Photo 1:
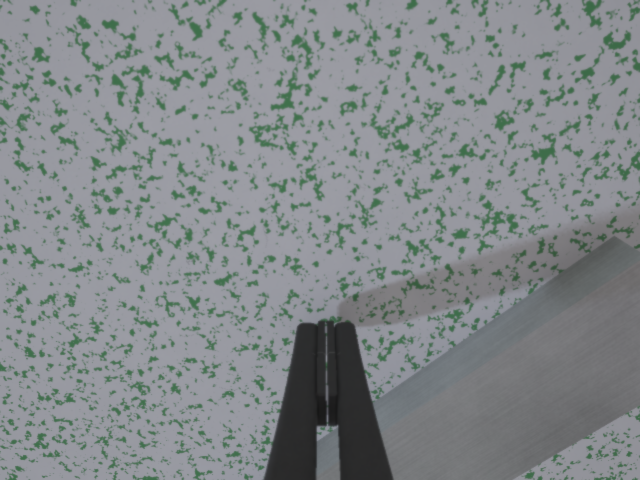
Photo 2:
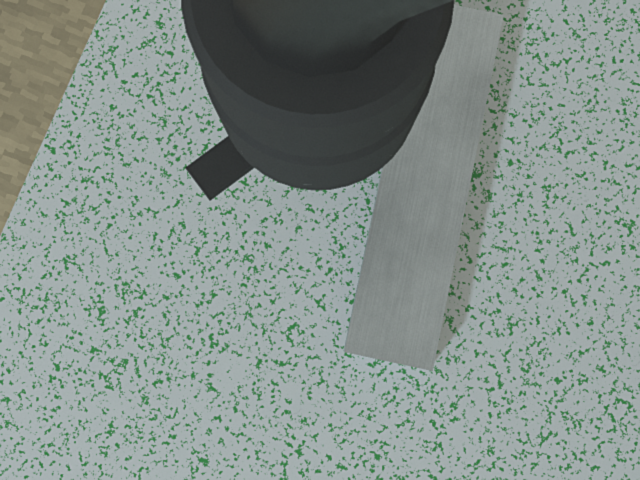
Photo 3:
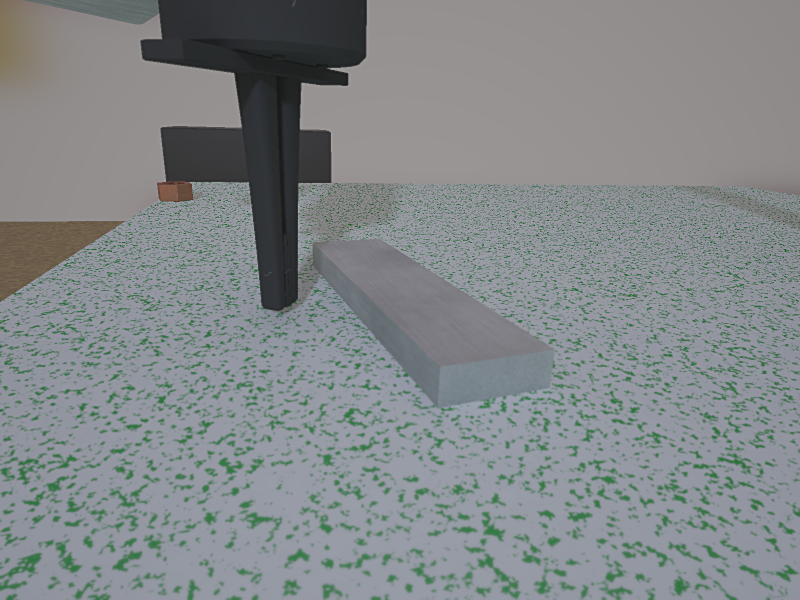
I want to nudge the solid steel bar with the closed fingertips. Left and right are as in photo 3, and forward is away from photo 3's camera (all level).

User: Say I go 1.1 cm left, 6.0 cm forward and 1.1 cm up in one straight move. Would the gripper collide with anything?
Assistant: No.
